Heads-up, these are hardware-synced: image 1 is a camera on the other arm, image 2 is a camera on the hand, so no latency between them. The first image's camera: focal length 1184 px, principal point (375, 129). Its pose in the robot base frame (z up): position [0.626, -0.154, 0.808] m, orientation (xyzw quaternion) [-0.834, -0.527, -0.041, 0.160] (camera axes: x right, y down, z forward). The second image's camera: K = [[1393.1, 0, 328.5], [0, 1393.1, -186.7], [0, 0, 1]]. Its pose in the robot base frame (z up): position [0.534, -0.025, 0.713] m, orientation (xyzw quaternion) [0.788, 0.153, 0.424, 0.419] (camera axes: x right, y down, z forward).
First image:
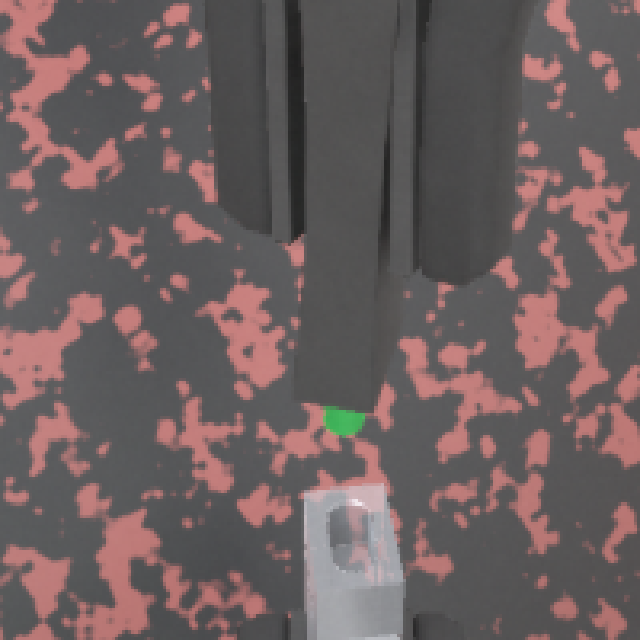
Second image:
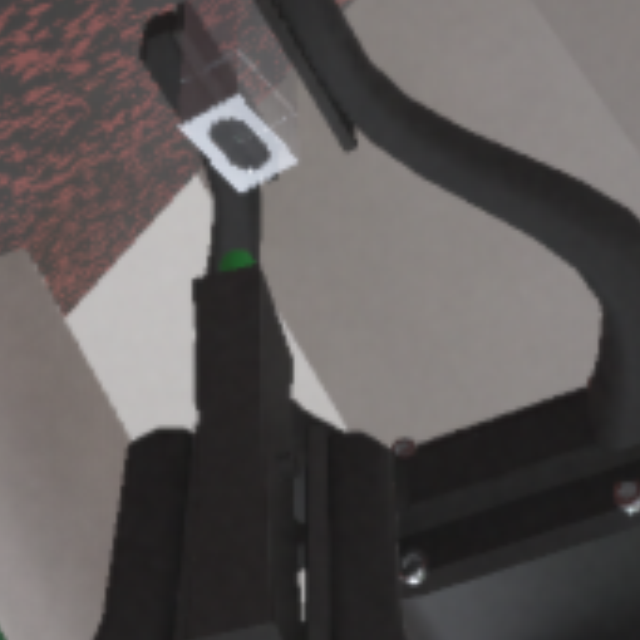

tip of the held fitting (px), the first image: (348, 408)
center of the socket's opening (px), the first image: (351, 535)
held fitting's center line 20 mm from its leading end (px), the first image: (357, 214)
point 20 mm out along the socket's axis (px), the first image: (353, 374)
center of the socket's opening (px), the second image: (239, 144)
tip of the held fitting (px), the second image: (242, 274)
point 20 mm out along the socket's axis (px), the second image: (239, 284)
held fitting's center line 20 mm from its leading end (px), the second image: (246, 442)
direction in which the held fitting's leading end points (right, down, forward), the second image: [-0.07, -0.46, 0.89]
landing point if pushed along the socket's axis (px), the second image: (242, 154)
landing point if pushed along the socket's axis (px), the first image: (347, 547)
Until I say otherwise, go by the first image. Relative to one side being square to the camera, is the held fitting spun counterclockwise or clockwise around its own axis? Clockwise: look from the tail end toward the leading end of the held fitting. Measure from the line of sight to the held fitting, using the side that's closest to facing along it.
clockwise
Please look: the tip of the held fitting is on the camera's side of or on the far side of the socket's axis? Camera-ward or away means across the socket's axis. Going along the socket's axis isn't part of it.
camera's side
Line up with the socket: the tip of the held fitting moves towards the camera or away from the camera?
away
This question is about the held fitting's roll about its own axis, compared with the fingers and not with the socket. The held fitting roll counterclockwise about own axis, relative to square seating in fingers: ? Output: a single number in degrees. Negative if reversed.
15
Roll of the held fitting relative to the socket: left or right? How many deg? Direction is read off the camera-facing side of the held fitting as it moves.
20° left
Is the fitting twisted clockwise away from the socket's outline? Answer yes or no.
Yes
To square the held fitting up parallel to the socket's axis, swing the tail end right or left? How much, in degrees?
2° left
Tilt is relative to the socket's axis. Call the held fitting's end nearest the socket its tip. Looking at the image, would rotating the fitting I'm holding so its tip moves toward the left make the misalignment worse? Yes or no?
Yes
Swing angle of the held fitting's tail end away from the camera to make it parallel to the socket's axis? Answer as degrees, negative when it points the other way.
-1
